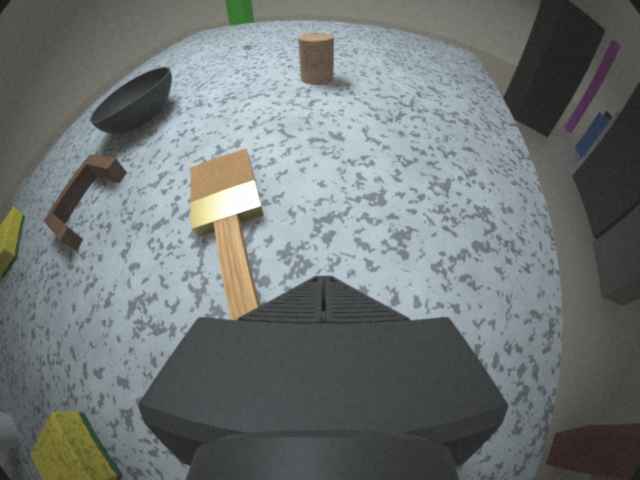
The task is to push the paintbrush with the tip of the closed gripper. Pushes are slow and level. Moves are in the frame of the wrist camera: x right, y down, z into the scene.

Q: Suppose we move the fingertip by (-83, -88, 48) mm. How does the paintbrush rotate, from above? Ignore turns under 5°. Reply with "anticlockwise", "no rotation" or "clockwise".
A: anticlockwise
